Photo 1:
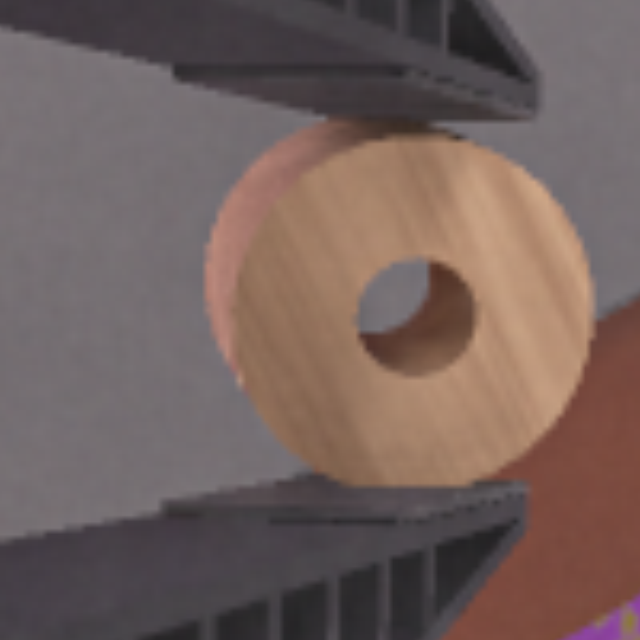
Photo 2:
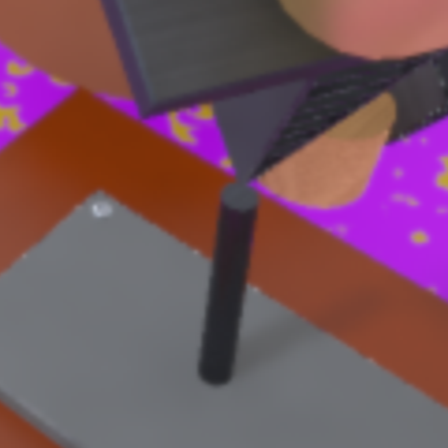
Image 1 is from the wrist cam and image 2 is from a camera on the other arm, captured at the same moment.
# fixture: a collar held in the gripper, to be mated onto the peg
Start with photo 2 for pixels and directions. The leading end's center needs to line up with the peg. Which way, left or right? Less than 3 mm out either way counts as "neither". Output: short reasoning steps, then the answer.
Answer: Leading end at (302, 161), peg at (240, 195)
Gap along the axis ≈ 11.7 mm
Pushed straight on, it lands at (294, 206)
Its miss has a component of 55.6 px right
Scale that way ≈ 5.55 px/mm
Offset = 55.6 / 5.55 = 10.0 mm
Final answer: left

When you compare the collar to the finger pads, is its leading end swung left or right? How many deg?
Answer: Hard to tell from this view: somewhere between 32 degrees left and 10 degrees right. A closer look or another angle would help.

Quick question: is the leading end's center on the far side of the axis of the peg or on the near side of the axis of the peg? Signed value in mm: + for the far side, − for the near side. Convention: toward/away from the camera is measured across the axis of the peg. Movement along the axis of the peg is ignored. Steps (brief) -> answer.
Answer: Photo 2: leading end at (302, 161), peg at (240, 195)
Photo 1: leading end at (374, 278), peg at (421, 175)
Let g be the gap along the axis, d the offset away from photo 2's camera, and s the offset to the right in photo 2
s ≈ 10.0 mm
In photo 2 it looks 7.8 mm out along the axis: 0.7 g + 0.72 d - 0.02 s = 7.8
In photo 1 it looks 6.5 mm across the axis (down is positive): 0.75 d + 0.67 s = 6.5
Solving: g = 11.7 mm, d = -0.3 mm
Final answer: -0.3
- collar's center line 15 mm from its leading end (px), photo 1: (413, 314)
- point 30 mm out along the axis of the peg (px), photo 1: (521, 154)
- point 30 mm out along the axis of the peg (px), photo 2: (257, 74)
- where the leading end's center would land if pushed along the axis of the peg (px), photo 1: (344, 278)

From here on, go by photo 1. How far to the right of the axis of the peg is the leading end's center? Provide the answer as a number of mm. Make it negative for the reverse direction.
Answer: -6.0
